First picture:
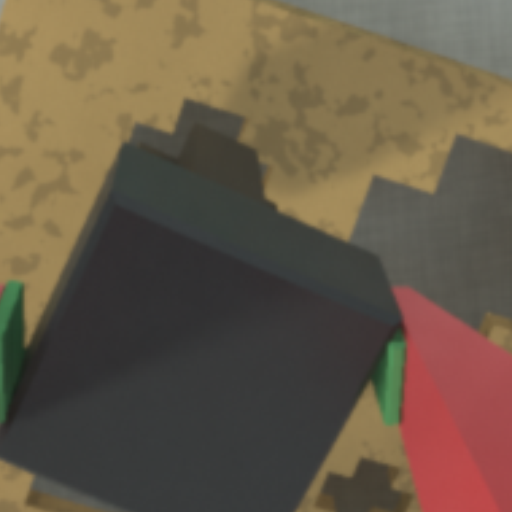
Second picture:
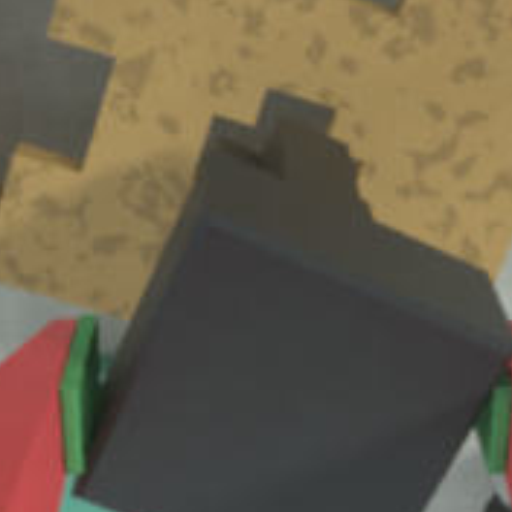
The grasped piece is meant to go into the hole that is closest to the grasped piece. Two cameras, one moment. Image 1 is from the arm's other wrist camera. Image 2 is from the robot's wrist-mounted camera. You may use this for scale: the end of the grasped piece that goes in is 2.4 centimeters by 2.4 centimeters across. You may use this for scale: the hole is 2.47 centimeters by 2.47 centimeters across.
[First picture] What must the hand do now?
Roll the grasped piece 6.7 degrees counterclockwise, as seen from its tail end. Then push it straight in.
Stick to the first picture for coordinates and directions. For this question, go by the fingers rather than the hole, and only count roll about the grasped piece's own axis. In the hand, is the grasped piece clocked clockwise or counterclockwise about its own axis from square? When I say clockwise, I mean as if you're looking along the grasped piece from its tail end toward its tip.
clockwise
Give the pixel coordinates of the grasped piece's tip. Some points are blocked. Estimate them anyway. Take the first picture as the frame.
(193, 200)
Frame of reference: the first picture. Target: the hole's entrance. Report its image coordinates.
(194, 175)
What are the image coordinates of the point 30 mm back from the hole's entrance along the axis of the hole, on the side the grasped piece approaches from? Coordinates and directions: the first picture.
(193, 227)
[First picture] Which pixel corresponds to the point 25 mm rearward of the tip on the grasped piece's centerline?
(193, 249)
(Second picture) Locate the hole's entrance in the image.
(277, 171)
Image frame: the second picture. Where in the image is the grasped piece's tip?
(279, 199)
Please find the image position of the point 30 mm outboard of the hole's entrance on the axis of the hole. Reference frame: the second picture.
(280, 232)
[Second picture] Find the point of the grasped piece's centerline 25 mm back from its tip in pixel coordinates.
(281, 256)
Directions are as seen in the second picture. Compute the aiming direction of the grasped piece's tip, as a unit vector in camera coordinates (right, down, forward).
[0.00, -0.42, 0.91]
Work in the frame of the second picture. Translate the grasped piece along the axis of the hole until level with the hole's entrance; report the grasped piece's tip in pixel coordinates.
(277, 170)
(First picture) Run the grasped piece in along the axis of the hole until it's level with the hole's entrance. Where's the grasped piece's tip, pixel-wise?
(194, 175)
